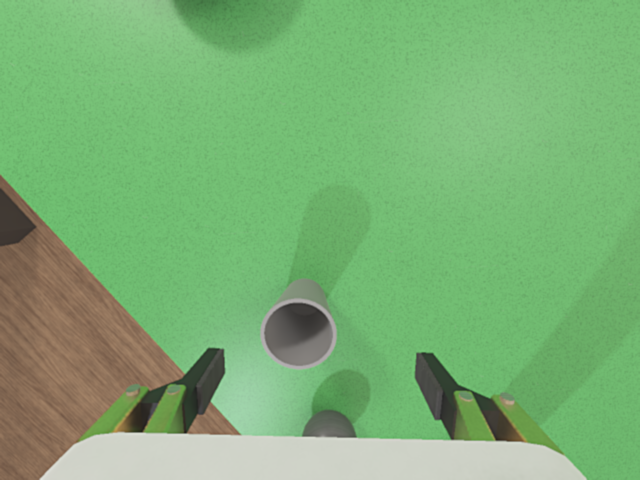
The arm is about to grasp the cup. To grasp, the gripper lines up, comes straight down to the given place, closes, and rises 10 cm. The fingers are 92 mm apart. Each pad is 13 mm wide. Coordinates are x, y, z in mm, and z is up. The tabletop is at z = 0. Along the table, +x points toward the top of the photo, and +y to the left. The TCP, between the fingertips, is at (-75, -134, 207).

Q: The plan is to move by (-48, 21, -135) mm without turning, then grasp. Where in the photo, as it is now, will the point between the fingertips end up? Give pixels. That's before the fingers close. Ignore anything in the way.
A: (299, 325)

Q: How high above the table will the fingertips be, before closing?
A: 73 mm

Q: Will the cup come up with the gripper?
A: Yes.

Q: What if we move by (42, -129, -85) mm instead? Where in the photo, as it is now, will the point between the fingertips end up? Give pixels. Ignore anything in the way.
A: (495, 243)

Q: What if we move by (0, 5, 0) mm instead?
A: (309, 363)

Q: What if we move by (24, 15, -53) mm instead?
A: (297, 280)

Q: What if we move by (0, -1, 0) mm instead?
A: (321, 362)
